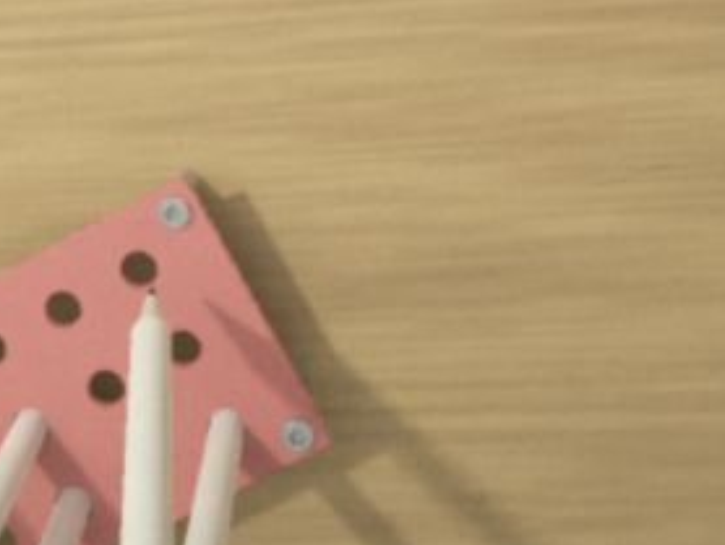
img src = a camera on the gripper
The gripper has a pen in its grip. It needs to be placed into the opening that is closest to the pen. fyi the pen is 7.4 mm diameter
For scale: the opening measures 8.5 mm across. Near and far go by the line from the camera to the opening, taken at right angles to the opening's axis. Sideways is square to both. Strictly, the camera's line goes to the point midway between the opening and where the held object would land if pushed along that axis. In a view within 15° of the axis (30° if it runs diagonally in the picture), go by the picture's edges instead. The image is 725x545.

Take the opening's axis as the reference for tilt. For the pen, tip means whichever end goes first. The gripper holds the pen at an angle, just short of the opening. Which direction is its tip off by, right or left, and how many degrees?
Left, 10 degrees
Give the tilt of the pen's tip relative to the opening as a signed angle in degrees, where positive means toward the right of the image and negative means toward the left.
-10°
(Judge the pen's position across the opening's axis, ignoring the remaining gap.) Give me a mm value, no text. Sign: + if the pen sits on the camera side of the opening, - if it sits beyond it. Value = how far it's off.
4.5
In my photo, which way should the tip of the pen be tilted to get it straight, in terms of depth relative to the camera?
Away from the camera
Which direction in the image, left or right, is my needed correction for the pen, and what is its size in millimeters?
Left, 4.1 mm
